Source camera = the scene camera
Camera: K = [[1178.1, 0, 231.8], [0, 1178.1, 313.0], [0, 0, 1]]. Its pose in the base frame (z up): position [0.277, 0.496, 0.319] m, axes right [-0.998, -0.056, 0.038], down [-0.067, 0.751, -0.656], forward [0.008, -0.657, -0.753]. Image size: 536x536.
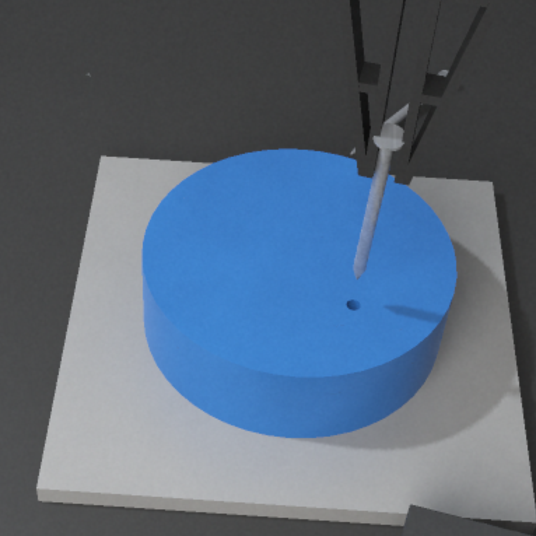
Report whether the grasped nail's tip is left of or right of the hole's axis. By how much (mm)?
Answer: left, 0.3 mm

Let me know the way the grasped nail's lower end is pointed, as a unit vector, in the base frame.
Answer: [0.01, -0.16, -0.99]

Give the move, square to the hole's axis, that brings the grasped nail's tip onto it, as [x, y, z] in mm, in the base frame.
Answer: [-0.2, 0.6, 0.0]

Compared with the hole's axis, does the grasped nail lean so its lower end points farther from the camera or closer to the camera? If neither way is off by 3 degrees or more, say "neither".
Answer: farther

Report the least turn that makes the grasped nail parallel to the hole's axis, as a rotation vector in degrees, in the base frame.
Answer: [9, 0, 0]
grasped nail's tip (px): (357, 278)
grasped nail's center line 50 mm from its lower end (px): (381, 170)
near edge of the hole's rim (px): (352, 310)
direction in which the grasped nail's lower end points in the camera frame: [-0.04, 0.52, 0.85]

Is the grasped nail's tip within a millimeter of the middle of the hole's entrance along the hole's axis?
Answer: no
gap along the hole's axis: 10.8 mm
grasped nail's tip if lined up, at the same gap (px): (357, 280)
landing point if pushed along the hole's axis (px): (352, 303)
